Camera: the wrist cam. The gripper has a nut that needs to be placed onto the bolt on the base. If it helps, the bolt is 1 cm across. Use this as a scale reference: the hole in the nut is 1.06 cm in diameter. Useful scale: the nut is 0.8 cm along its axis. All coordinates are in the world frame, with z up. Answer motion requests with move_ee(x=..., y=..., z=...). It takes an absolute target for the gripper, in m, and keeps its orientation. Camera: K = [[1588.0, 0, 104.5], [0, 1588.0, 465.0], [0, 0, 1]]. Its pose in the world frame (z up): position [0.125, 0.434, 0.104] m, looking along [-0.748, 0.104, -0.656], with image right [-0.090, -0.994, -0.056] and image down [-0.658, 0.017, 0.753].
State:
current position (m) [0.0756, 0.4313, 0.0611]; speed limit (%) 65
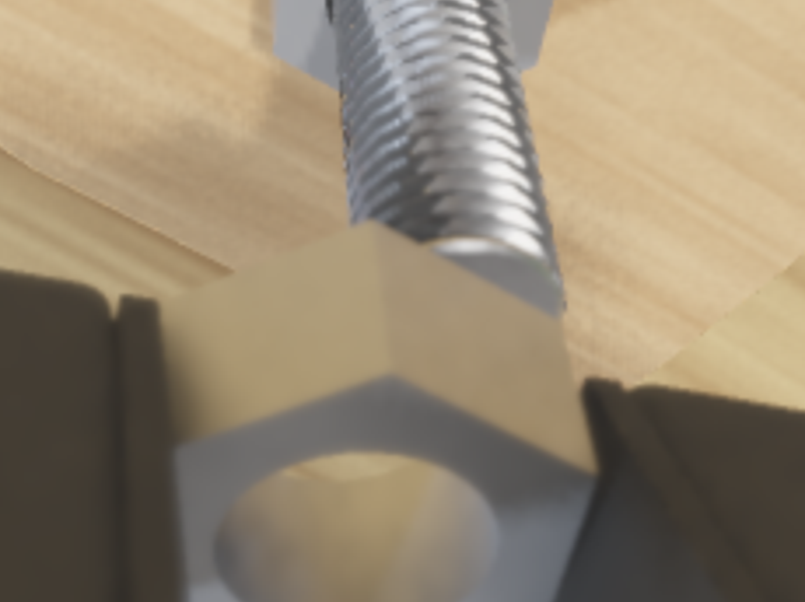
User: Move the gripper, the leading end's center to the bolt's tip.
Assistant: move_ee(x=0.0705, y=0.4252, z=0.0518)

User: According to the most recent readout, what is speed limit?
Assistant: 65%
